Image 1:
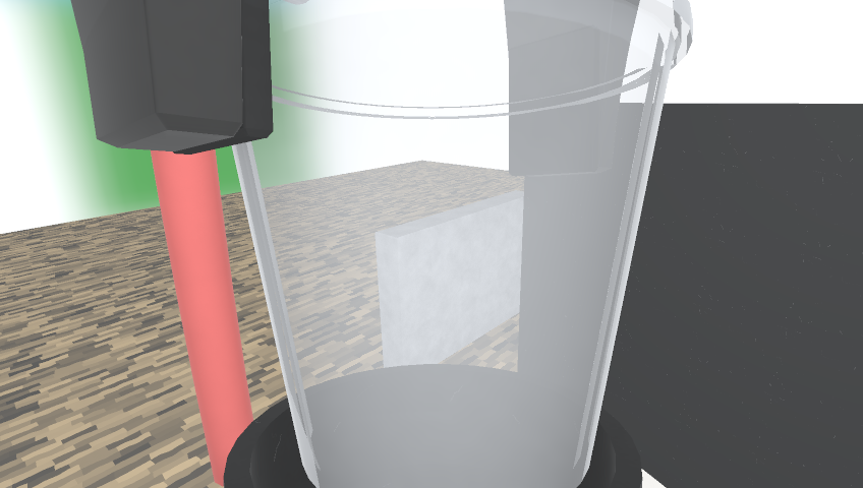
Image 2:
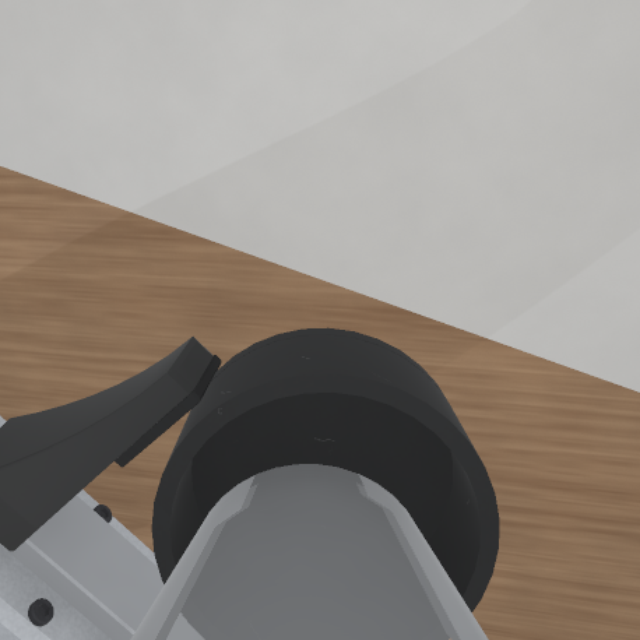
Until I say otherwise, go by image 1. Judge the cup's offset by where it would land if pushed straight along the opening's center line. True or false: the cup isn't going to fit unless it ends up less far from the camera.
False
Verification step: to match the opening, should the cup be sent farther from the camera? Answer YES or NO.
YES
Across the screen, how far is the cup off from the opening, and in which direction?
1.6 mm to the right
